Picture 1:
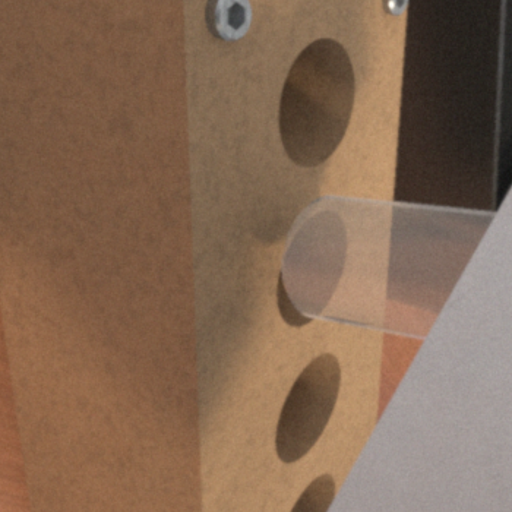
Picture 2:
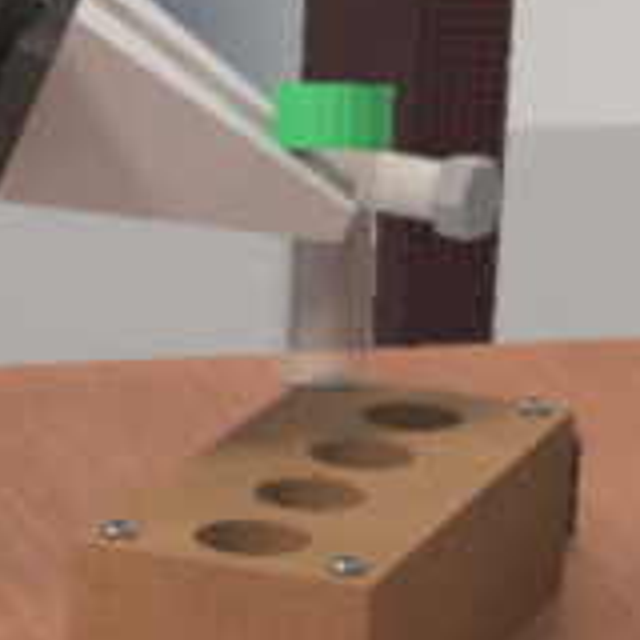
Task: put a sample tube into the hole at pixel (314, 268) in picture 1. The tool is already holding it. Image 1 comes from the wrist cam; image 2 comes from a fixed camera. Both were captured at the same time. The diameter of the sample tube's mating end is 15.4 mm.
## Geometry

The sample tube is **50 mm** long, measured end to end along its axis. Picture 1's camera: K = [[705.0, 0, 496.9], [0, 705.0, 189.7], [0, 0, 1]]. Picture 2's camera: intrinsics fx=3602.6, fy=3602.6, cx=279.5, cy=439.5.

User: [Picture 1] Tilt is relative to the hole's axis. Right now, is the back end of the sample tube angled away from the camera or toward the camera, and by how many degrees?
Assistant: Toward the camera, 9 degrees

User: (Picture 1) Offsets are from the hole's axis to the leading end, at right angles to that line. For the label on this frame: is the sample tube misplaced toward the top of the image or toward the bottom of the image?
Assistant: Top

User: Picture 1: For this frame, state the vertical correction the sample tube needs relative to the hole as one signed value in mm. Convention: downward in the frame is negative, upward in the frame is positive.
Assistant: -2 mm

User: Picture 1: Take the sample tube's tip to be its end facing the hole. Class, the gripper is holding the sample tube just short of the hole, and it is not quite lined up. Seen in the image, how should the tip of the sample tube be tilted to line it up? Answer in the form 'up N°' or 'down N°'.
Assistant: up 7°

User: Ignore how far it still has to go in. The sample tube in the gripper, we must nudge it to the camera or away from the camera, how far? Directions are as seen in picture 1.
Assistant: Away from the camera, 13 mm.

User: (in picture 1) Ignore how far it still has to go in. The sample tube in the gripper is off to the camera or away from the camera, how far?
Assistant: To the camera, 13 mm.

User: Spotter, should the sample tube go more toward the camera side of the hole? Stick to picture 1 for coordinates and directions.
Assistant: No
